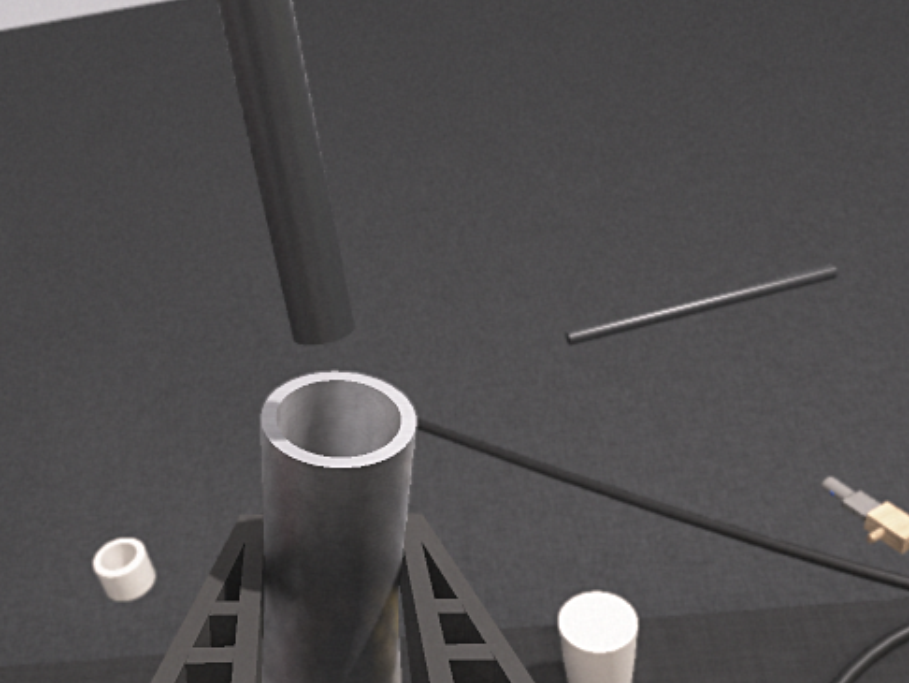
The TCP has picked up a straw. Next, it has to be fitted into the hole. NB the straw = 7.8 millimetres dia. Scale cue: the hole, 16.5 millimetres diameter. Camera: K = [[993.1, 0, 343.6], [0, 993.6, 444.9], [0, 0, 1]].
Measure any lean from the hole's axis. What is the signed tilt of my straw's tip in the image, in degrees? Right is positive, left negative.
13°

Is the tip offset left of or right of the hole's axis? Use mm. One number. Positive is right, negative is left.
-2

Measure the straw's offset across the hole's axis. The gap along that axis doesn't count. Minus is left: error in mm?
-2 mm

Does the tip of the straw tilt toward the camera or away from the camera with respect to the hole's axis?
toward

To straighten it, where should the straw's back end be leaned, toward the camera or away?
It should be leaned toward the camera.

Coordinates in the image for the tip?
(324, 332)

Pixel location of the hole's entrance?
(338, 416)

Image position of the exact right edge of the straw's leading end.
(355, 326)

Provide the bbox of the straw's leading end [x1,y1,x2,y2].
[293, 320, 355, 345]

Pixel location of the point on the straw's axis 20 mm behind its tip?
(290, 170)

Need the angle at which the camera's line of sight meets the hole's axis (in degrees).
52

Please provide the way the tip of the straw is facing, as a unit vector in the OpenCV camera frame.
[0.19, 0.88, 0.45]

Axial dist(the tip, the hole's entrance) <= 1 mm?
no

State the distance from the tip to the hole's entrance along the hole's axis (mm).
13

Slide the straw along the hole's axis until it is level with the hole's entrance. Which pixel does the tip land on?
(321, 413)

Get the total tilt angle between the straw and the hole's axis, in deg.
18
